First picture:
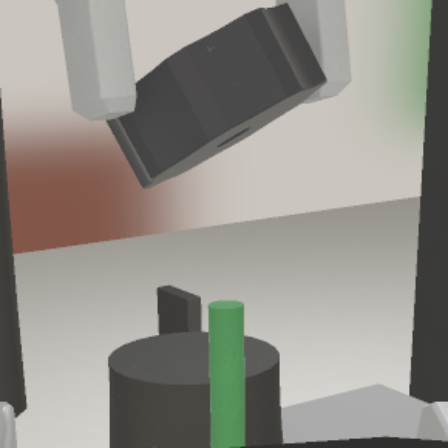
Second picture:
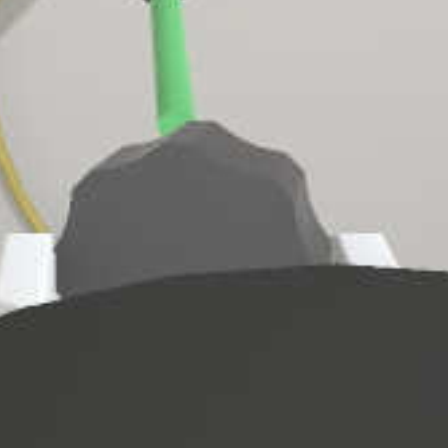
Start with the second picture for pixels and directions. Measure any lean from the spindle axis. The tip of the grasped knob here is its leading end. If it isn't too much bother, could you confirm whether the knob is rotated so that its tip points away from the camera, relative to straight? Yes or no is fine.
Yes

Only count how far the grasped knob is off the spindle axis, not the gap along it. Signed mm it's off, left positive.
-2.1 mm

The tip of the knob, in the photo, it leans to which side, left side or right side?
right

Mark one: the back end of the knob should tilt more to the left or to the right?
right

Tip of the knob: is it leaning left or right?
Right.
